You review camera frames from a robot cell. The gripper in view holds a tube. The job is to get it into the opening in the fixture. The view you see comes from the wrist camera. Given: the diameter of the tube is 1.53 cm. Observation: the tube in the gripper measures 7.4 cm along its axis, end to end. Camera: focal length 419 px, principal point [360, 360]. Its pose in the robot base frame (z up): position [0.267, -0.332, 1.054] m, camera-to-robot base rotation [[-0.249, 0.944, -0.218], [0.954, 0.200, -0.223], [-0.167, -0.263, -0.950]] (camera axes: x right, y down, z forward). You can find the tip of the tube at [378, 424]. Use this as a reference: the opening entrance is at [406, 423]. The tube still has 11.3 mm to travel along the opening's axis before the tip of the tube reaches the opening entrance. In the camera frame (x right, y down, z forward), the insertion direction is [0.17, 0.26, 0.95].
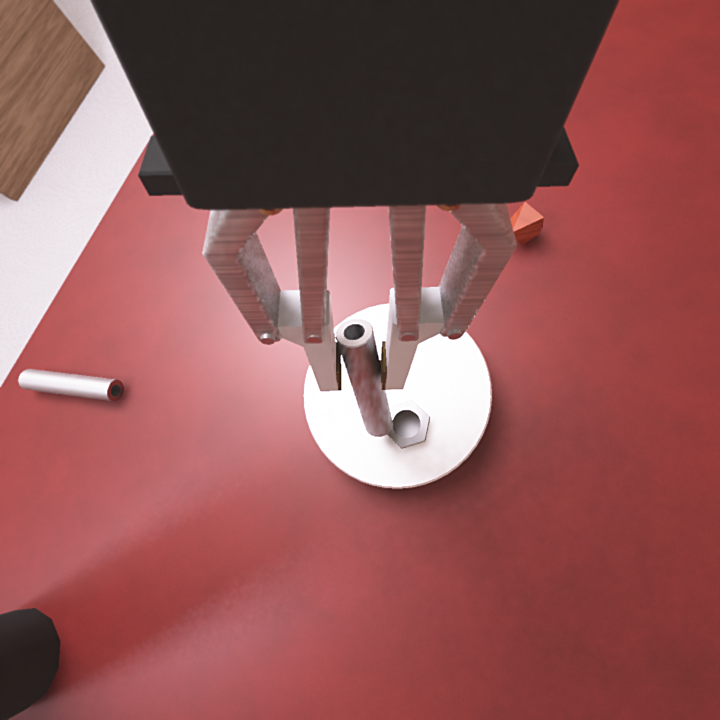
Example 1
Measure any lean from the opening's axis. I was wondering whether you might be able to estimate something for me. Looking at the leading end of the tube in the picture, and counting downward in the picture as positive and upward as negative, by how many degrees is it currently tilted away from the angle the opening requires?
+22°
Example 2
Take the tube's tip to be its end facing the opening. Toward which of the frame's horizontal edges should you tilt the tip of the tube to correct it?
Toward the top edge
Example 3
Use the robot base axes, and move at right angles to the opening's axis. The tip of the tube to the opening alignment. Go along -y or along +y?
+y
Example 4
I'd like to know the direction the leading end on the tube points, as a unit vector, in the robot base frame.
[0.36, 0.10, -0.93]
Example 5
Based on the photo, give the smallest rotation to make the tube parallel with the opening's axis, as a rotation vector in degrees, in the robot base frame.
[-6, 21, 0]
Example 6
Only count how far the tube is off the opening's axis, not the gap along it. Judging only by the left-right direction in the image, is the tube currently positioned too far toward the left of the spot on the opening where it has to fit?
Yes
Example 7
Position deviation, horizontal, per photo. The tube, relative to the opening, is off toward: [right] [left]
Left
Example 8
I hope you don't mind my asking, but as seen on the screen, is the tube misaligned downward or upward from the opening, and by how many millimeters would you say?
Downward, 1.4 mm
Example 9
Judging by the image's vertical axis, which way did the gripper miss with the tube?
Down
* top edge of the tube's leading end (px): [379, 411]
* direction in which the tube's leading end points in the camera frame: [0.16, 0.61, 0.78]
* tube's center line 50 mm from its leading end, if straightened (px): [363, 410]
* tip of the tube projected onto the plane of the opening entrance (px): [381, 426]
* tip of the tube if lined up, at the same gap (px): [405, 420]
